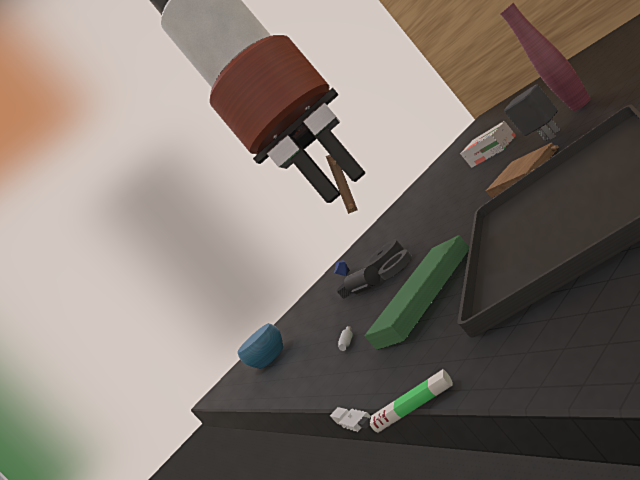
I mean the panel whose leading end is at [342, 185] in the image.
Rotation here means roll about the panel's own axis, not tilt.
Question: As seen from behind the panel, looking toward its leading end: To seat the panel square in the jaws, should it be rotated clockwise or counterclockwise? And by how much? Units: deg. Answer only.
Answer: 19 degrees clockwise

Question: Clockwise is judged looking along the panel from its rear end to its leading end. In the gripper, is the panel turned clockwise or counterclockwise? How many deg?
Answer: 19 degrees counterclockwise

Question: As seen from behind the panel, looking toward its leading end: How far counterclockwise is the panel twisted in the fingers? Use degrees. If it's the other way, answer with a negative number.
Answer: 19
